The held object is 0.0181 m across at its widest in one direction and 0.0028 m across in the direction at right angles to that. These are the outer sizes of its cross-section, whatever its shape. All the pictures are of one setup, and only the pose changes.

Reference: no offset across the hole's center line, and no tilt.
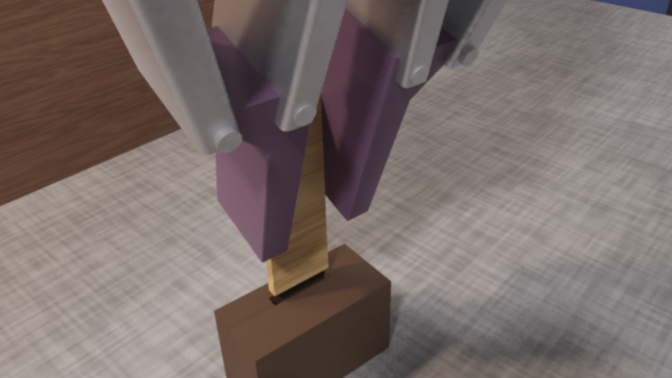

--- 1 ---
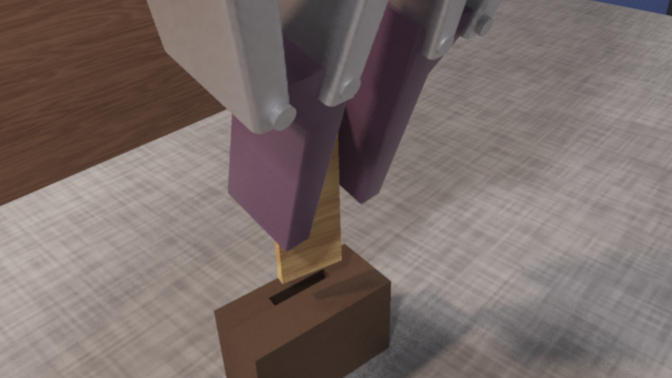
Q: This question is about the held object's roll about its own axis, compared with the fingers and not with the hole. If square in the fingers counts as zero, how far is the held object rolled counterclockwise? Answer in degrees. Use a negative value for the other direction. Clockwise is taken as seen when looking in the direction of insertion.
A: -16
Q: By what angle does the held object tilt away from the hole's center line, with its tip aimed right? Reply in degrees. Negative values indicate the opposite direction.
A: 0
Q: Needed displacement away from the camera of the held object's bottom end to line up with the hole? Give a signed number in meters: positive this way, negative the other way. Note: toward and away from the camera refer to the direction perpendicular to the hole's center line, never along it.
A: 0.0023
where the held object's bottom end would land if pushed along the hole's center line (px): (311, 291)
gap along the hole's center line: 0.0081 m

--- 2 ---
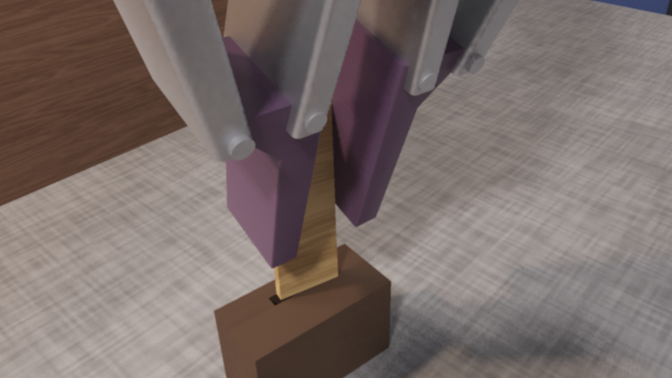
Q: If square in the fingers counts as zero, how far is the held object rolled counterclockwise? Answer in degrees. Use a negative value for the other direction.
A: -8
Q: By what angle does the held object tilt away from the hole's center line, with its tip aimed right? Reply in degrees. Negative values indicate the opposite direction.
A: 0
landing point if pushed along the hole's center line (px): (308, 285)
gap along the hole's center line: 0.0002 m

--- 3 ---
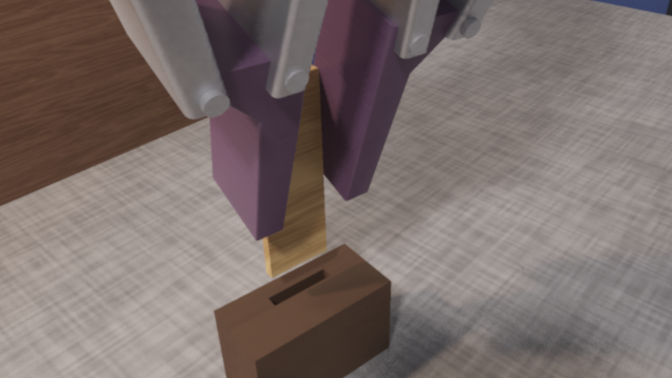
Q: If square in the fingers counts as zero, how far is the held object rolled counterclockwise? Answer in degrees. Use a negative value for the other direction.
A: 1
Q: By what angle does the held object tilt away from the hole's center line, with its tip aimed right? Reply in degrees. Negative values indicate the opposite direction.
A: 0
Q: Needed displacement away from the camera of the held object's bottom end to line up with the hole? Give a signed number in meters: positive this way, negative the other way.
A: 0.0002
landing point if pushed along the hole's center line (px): (299, 287)
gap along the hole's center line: 0.0095 m

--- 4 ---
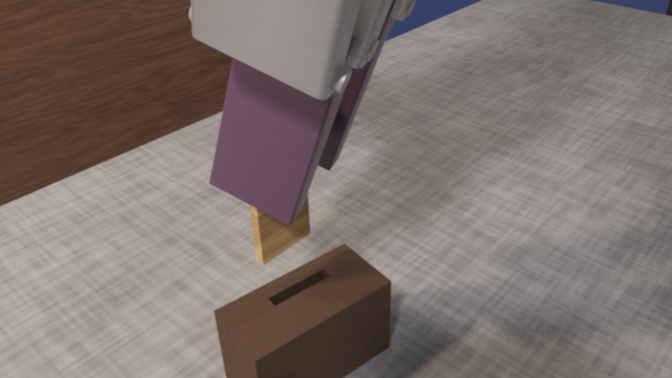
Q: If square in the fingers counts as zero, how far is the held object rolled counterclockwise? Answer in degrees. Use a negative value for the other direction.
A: -21
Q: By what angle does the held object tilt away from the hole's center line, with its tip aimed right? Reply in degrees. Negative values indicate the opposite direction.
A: 0
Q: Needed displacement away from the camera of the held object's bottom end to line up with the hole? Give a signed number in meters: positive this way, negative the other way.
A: -0.0051
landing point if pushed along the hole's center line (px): (287, 275)
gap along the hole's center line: 0.0107 m

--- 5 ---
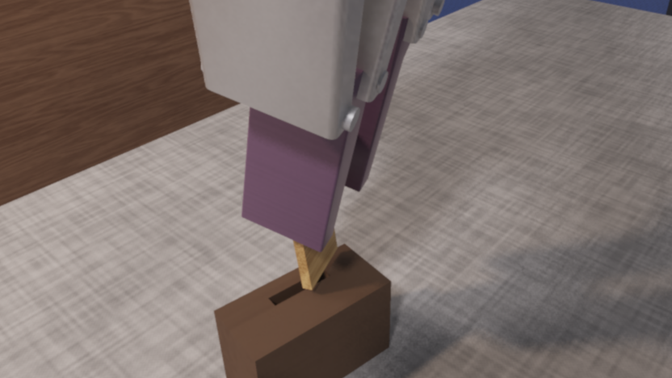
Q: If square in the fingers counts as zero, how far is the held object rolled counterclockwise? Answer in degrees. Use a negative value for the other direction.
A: 0
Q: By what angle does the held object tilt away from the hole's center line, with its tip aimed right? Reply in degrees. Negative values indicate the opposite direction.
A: 6
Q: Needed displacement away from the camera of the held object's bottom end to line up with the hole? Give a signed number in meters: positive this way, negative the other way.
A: -0.0042
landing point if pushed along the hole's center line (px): (321, 274)
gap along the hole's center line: 0.0027 m

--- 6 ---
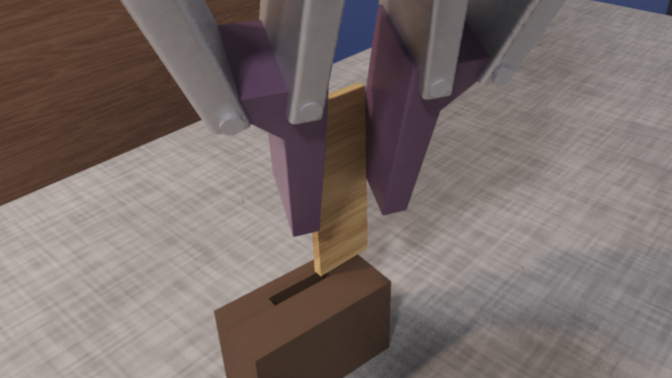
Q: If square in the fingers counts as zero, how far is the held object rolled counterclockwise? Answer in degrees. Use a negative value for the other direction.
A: 21
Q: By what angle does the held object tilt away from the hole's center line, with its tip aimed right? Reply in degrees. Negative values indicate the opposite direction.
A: 1
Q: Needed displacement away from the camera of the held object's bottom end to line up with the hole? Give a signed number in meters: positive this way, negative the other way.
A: -0.0098
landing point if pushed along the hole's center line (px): (341, 260)
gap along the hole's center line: 0.0004 m

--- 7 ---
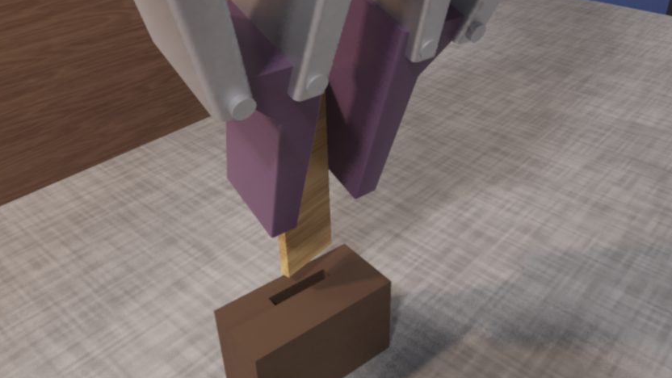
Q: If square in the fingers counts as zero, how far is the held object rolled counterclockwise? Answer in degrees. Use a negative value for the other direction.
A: 13
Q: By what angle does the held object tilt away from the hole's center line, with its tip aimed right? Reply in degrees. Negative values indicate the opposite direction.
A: 0
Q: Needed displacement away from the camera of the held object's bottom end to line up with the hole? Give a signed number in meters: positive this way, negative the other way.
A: -0.0041
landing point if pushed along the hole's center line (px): (308, 276)
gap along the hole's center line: 0.0067 m
